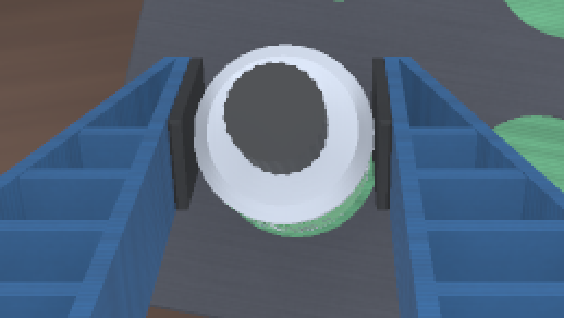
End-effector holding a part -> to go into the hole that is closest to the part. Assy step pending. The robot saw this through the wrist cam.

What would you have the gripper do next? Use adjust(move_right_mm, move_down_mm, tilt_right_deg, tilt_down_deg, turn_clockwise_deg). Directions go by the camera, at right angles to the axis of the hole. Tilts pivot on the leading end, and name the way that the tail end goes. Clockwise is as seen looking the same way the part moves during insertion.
adjust(0.5, -0.3, 0, 0, 0)

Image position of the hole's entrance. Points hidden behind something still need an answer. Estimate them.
[297, 154]

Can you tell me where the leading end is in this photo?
[294, 156]

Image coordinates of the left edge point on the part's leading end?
[232, 156]

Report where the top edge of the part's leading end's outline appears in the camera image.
[295, 94]

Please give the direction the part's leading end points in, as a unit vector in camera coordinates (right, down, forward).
[0.02, 0.22, 0.98]

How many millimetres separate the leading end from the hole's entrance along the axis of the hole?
Unclear when looking along the axis: roughly 0 to 7 mm. A look from the side would help.

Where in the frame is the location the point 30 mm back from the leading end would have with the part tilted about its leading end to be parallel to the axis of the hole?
[278, 121]

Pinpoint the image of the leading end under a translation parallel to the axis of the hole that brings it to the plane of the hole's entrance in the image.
[294, 156]

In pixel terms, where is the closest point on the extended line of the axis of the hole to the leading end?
[297, 153]
